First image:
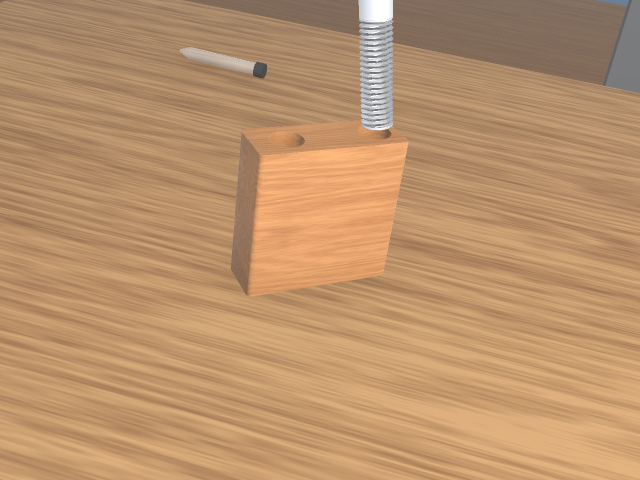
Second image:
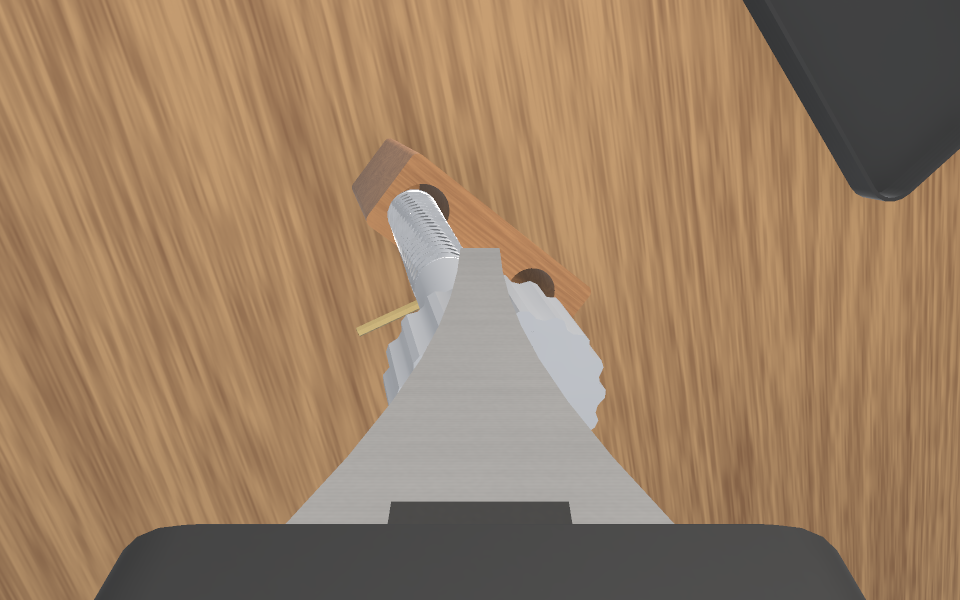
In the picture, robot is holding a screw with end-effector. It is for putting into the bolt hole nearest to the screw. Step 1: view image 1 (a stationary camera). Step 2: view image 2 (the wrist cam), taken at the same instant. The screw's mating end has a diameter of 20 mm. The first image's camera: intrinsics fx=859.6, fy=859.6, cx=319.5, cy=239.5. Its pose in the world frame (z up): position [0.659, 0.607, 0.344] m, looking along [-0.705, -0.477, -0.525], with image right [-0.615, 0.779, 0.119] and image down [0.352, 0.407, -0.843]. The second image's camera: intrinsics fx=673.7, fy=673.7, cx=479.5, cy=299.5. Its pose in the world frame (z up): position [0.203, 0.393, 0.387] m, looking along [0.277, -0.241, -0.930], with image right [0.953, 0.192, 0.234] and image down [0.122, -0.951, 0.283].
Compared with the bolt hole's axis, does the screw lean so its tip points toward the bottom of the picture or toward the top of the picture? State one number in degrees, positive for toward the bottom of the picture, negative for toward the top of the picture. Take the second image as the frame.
-10

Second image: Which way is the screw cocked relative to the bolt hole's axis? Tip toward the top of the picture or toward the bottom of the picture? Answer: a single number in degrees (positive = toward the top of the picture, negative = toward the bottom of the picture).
+10

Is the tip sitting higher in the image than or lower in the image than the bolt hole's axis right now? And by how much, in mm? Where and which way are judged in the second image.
0.3 mm lower

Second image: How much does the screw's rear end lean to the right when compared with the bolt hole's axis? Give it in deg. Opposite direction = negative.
+1
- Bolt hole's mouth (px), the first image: (374, 131)
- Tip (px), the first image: (377, 125)
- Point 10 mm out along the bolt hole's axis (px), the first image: (376, 116)
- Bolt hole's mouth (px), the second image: (422, 211)
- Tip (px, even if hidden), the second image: (412, 213)
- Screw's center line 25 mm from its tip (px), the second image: (423, 237)
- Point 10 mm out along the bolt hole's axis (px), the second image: (426, 215)
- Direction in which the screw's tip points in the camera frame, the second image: [-0.24, -0.44, 0.86]
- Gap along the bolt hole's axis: 2.7 mm
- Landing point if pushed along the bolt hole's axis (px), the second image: (411, 212)
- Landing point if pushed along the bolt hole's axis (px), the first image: (376, 129)

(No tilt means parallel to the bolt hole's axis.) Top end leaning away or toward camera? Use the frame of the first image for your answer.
away
